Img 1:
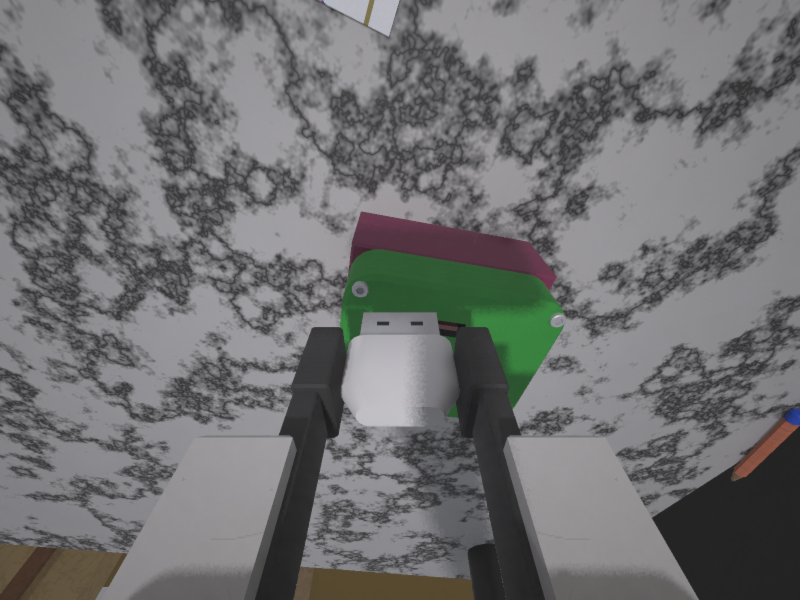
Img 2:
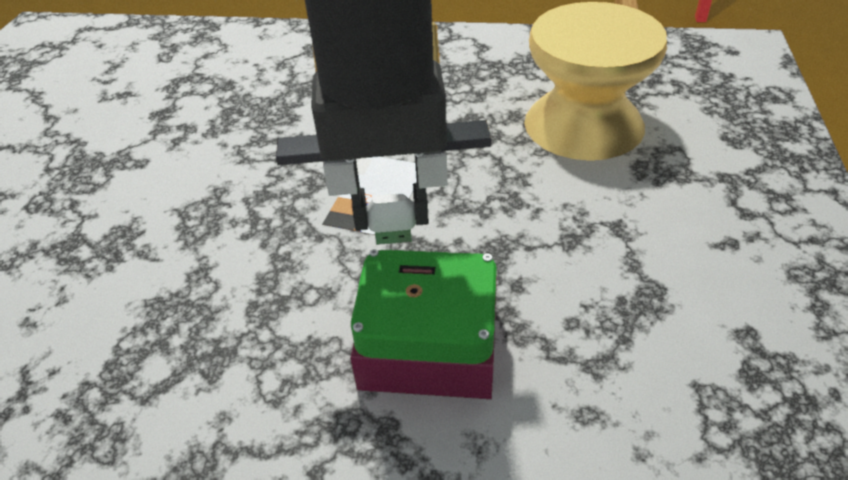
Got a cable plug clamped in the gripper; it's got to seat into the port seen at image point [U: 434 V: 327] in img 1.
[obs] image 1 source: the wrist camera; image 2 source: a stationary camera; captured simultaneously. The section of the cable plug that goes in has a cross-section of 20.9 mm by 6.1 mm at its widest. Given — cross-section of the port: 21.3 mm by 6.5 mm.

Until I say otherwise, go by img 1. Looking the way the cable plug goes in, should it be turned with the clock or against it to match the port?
With it
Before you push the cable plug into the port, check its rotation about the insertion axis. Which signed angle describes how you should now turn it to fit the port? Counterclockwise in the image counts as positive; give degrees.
-11°
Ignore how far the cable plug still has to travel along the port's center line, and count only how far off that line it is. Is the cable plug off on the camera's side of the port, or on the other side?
the camera's side
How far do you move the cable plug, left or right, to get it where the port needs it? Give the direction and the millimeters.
10.7 mm right
